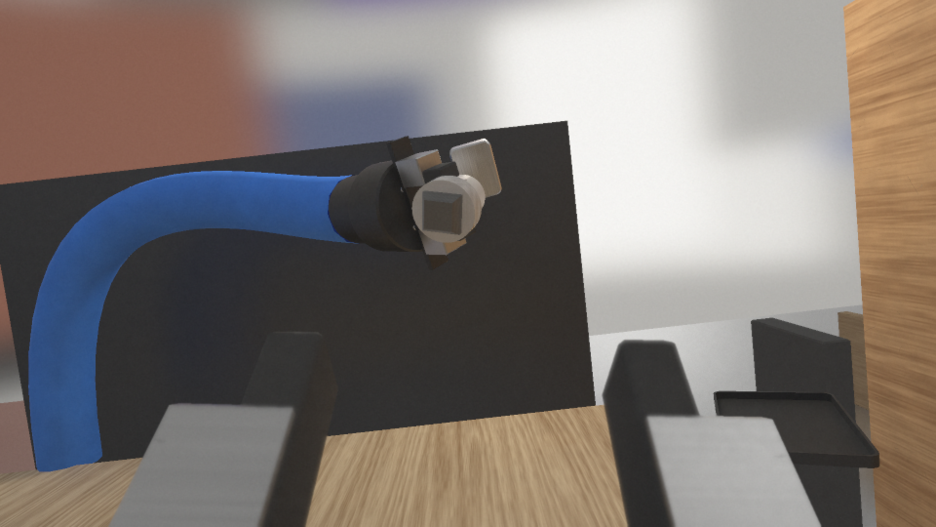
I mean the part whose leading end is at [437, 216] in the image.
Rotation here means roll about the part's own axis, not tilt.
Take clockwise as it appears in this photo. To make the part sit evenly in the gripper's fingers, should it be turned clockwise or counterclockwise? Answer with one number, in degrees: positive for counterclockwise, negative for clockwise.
19
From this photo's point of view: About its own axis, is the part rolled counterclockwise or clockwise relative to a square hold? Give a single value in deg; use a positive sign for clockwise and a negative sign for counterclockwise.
19
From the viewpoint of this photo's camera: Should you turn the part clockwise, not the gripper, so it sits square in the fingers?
no
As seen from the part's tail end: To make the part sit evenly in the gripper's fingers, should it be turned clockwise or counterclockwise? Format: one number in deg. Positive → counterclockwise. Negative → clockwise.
-19
